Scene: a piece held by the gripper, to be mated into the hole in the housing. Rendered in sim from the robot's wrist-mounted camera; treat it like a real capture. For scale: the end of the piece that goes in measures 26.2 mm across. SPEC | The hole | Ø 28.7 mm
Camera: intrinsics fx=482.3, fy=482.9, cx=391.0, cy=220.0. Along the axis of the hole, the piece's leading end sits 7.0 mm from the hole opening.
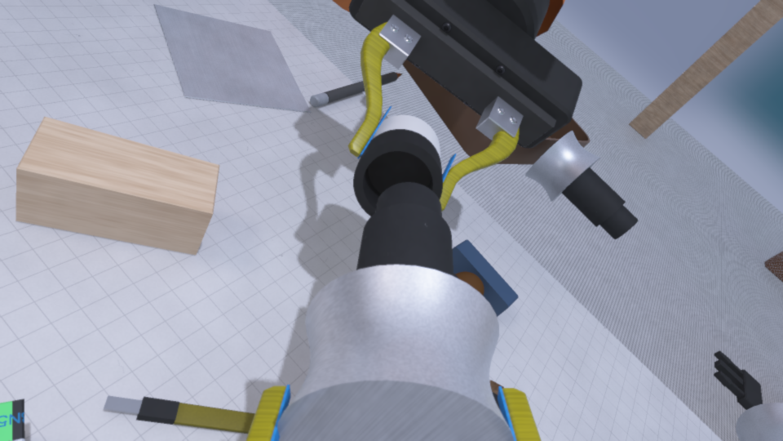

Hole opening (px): (397, 185)
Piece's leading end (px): (408, 207)
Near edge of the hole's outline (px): (401, 151)
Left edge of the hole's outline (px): (363, 180)
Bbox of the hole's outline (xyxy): [363, 151, 432, 217]
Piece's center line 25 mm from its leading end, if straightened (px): (406, 235)
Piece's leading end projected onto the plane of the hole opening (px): (409, 201)
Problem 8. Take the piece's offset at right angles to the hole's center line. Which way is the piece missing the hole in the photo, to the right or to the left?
It's missing it to the right.
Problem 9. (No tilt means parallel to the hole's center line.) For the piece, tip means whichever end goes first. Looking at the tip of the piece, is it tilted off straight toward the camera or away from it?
Toward
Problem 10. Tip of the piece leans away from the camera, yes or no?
No
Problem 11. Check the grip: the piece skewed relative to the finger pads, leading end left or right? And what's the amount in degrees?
3° right
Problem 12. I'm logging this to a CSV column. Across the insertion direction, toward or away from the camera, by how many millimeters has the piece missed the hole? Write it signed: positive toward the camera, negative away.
-6
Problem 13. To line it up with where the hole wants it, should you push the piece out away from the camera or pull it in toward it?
Pull in
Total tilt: 15°
